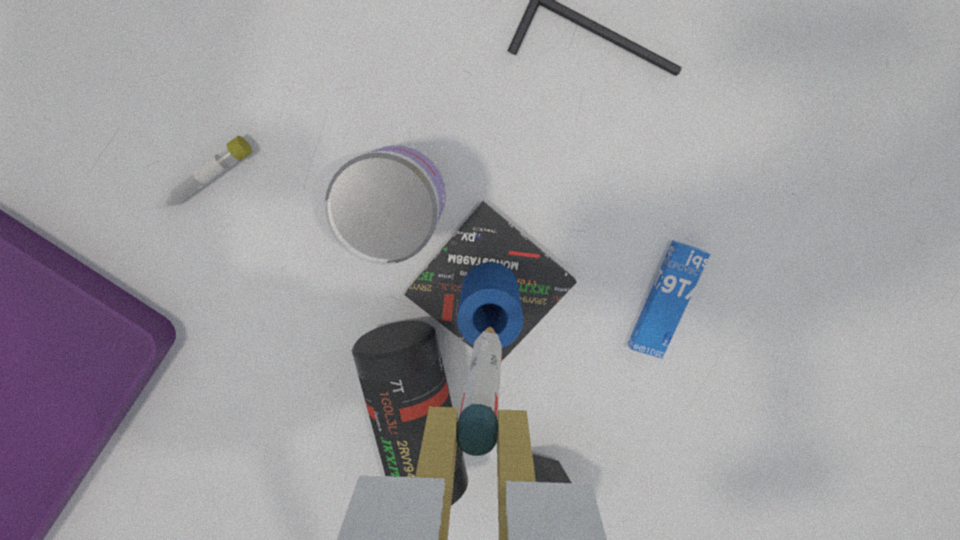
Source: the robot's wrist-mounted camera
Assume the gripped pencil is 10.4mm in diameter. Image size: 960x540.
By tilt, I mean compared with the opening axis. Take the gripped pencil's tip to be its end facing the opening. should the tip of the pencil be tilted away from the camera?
no
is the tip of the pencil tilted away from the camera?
yes
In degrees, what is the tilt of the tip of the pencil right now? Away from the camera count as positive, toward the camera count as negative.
+6°
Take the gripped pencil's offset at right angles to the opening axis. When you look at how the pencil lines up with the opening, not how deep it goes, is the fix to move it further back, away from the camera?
Yes
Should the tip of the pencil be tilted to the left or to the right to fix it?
The tip should be tilted to the left.
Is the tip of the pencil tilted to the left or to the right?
The tip is tilted to the right.
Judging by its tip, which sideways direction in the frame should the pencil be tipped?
Left
